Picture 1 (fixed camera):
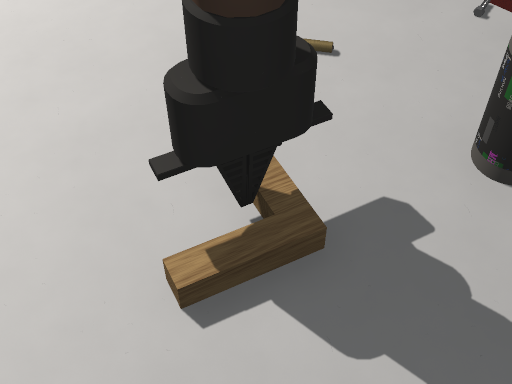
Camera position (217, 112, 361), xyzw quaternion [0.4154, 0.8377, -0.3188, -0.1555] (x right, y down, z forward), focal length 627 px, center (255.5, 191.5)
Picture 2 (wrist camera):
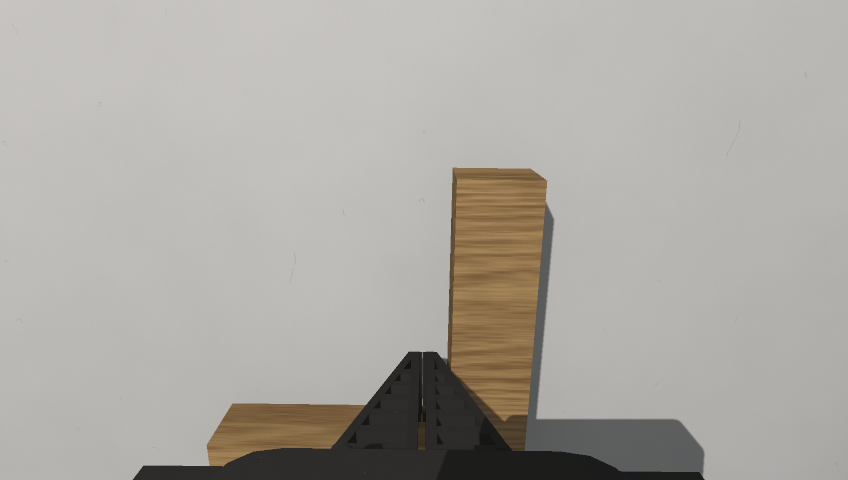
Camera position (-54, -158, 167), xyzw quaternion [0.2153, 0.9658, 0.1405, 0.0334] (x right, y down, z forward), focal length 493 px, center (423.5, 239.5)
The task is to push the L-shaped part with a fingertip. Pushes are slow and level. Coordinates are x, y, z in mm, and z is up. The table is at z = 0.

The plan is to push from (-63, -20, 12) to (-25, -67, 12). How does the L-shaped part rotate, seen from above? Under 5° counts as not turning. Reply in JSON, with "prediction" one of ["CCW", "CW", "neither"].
{"prediction": "CCW"}
